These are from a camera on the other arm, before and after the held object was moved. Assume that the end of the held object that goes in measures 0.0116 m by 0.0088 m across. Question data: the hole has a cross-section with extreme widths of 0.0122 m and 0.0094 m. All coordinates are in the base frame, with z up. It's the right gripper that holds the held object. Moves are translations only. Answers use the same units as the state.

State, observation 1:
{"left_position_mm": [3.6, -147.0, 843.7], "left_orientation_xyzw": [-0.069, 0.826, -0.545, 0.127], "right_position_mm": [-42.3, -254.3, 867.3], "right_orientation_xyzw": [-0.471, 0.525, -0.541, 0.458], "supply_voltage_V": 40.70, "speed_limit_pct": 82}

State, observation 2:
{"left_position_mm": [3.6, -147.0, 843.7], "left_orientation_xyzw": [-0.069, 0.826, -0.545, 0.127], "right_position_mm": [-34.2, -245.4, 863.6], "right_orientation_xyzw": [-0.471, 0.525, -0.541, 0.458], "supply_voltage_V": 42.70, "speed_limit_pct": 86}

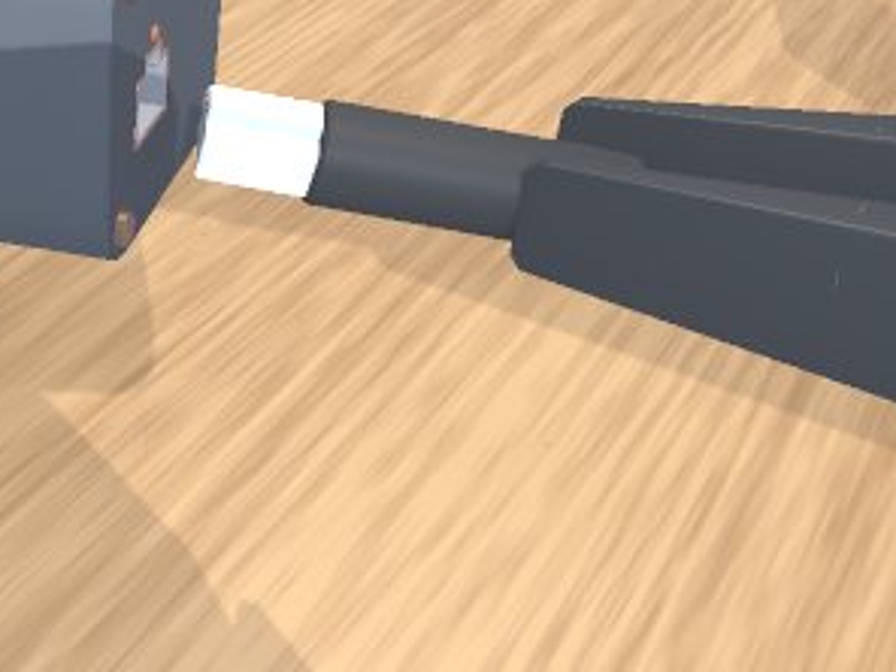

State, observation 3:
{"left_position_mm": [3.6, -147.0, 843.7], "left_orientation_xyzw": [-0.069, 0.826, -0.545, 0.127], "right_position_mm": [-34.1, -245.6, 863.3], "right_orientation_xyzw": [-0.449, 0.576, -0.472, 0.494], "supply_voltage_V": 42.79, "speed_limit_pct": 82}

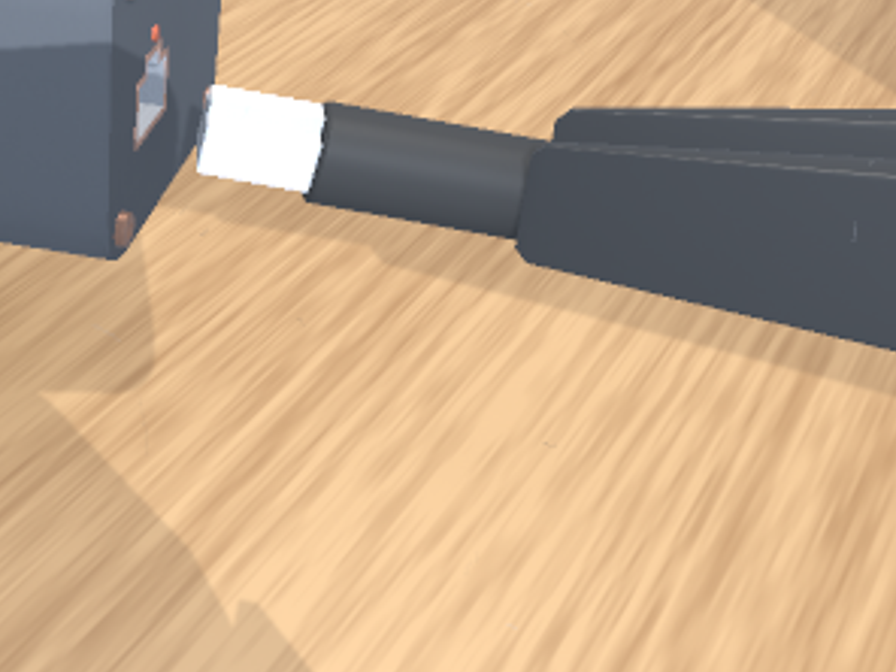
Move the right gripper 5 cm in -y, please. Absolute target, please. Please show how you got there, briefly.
Now at [-34.1, -245.6, 863.3]
Move by [0.0, -50.0, 0.0]
x: -34.1 + 0.0 = -34.1
y: -245.6 - 50.0 = -295.6
z: 863.3 + 0.0 = 863.3
Answer: [-34.1, -295.6, 863.3]
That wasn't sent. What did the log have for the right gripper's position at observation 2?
[-34.2, -245.4, 863.6]
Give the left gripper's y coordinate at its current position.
-147.0
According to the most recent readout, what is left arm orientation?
[-0.069, 0.826, -0.545, 0.127]
